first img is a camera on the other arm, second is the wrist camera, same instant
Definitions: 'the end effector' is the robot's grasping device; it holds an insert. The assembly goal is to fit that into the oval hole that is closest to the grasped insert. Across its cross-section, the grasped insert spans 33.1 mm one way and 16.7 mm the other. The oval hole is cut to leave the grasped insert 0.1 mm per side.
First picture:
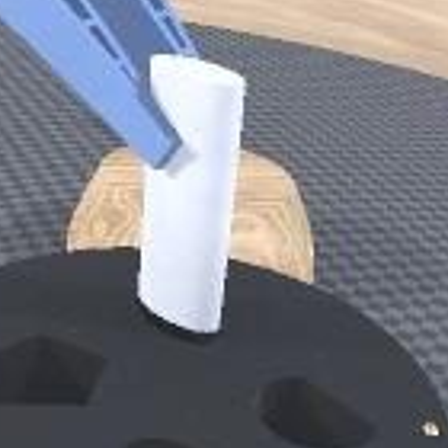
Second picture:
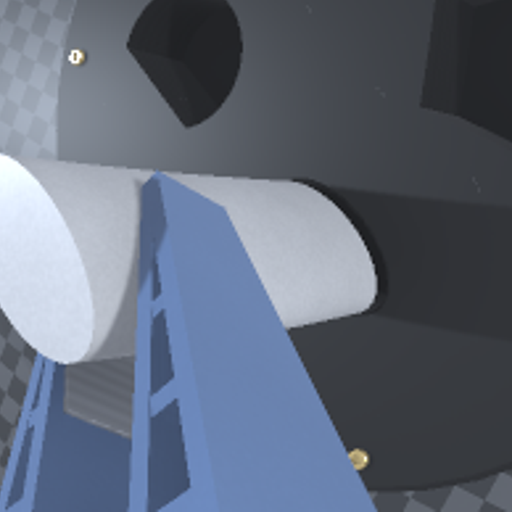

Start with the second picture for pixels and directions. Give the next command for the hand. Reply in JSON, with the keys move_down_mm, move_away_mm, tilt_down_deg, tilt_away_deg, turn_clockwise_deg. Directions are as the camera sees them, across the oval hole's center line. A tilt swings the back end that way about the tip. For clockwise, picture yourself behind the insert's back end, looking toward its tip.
{"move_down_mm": 0.0, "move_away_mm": -0.1, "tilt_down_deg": 0, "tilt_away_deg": 0, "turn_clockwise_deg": 0}
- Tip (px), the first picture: x=178, y=307
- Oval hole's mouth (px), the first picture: x=176, y=319
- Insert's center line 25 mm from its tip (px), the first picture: x=184, y=237
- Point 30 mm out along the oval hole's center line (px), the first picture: x=184, y=234
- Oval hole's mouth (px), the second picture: x=329, y=245
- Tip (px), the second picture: x=319, y=246
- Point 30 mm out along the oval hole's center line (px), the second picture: x=248, y=250
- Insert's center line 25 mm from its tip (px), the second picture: x=251, y=250
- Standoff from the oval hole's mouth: 4.2 mm
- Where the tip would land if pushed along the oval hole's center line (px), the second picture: x=328, y=245
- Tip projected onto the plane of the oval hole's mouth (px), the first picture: x=177, y=319
